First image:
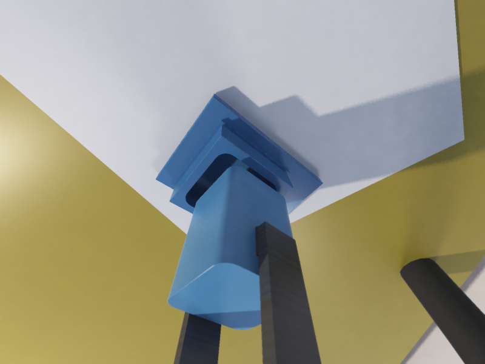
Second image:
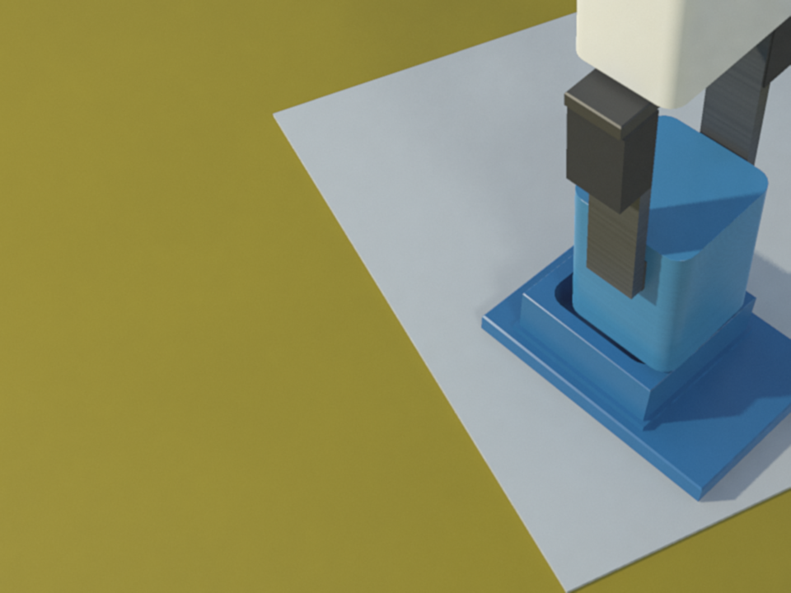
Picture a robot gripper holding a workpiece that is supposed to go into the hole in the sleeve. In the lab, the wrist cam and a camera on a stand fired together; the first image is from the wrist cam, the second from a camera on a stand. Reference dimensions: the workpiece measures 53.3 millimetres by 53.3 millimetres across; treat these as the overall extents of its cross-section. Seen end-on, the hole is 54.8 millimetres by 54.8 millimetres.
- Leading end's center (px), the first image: [240, 203]
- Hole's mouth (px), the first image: [230, 194]
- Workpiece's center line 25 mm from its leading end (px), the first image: [238, 228]
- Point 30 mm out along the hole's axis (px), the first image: [231, 222]
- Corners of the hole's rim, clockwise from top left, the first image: [223, 148], [281, 189], [236, 230], [181, 200]
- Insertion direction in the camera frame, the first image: [-0.04, -0.54, 0.84]
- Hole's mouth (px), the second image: [639, 295]
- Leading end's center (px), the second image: [657, 300]
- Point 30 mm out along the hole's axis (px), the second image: [649, 247]
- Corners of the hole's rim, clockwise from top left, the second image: [545, 293], [631, 225], [733, 296], [648, 371]
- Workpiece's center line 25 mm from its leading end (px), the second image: [661, 263]
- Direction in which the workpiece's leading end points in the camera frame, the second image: [0.10, 0.58, 0.81]
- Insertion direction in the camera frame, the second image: [0.02, 0.62, 0.78]
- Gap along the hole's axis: 4.2 mm
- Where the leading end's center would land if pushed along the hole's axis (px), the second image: [656, 306]
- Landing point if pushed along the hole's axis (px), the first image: [239, 200]

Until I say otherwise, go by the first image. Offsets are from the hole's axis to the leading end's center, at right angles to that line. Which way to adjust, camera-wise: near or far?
Near.

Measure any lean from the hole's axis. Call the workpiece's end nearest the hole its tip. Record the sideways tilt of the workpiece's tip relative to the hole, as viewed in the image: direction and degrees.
Right, 4.7°

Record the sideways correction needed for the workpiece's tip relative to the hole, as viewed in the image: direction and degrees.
Left, 4.7°

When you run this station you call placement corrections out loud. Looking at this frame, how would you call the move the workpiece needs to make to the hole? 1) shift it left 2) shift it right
1

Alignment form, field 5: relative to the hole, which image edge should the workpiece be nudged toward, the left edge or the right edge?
Left edge

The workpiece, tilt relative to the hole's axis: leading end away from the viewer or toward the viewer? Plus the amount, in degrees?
Toward, 3.8 deg

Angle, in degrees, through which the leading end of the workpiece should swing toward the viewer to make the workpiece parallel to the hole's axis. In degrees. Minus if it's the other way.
-3.8
